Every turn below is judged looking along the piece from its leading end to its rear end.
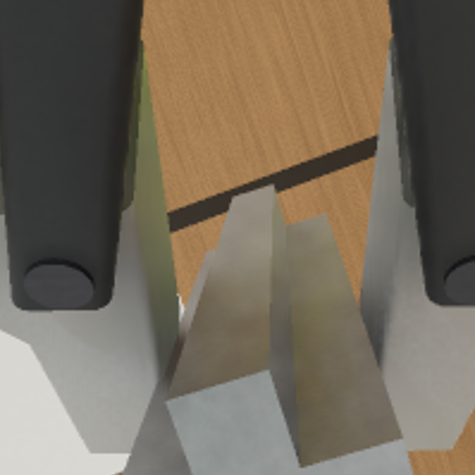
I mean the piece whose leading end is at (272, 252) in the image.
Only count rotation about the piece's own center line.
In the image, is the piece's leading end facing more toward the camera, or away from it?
away
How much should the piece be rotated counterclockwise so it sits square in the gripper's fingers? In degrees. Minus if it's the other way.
17
